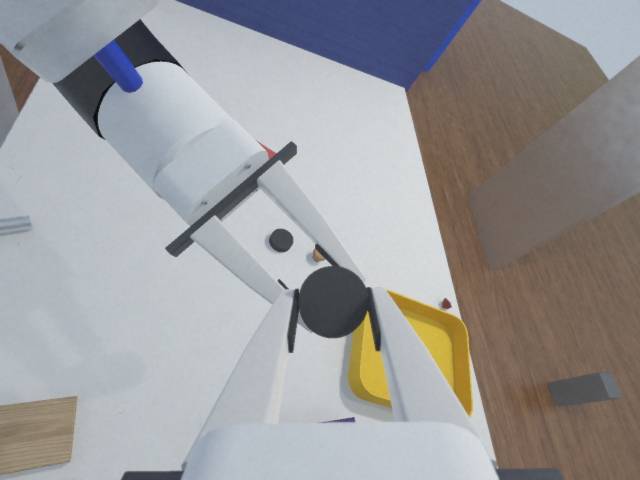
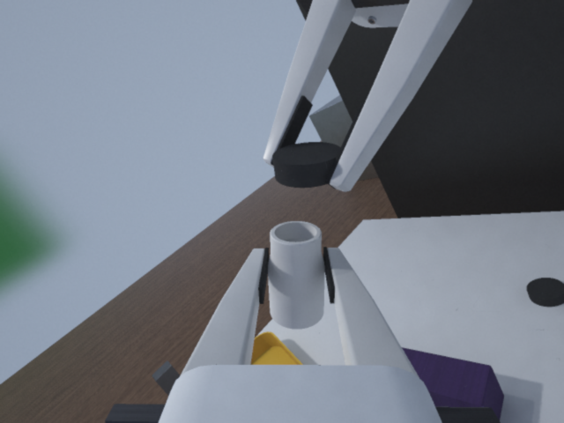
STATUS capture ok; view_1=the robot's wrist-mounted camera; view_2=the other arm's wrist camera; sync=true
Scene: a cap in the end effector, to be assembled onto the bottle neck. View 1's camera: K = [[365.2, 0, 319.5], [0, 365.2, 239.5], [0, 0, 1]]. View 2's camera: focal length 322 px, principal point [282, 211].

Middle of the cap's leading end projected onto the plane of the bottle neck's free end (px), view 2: [308, 228]
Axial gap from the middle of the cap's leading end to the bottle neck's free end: 30.1 mm
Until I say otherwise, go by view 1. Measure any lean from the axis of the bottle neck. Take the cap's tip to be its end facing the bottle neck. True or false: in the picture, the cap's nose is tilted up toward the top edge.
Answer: False
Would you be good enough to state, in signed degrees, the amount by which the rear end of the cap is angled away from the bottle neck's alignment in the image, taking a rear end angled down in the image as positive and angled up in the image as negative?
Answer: -6°
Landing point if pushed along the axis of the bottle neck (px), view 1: [329, 307]
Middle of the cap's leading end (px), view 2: [308, 174]
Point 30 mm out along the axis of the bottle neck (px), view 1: [336, 289]
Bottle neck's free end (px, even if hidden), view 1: [333, 295]
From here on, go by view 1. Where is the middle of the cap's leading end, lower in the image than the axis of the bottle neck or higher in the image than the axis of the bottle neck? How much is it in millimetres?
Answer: Lower, 7.2 mm
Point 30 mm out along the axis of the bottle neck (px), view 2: [294, 176]
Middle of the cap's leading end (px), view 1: [332, 304]
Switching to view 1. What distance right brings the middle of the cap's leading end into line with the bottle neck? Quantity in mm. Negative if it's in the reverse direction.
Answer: +2.4
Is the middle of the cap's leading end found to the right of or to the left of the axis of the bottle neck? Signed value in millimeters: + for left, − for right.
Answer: +2.4
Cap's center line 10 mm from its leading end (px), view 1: [333, 300]
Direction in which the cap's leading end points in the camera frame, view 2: [0.11, 0.87, 0.47]
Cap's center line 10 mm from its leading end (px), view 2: [306, 154]
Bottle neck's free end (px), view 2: [295, 231]
